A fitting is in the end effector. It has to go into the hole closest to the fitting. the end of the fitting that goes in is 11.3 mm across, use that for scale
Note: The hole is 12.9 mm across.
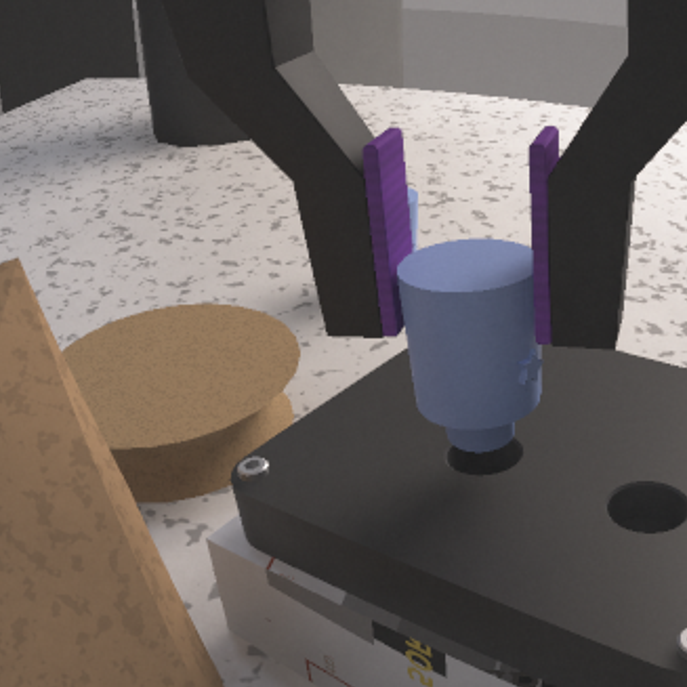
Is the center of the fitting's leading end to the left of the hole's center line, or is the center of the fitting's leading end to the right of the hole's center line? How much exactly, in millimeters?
0.2 mm left
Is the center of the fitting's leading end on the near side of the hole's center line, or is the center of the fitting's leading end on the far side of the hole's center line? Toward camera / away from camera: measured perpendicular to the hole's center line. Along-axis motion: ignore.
Near side
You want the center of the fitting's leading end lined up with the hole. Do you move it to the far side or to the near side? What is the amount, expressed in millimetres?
3.6 mm to the far side
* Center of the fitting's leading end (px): (481,434)
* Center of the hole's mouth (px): (483,452)
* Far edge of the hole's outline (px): (482,433)
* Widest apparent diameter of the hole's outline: 74 px
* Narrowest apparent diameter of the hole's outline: 41 px
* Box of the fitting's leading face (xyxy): [449, 417, 513, 452]
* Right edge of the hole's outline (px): (520,449)
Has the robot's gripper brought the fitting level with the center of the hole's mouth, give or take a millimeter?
No
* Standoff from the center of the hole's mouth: 6.0 mm
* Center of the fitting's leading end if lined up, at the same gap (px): (481,423)
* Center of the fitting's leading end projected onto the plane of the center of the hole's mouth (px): (483,464)
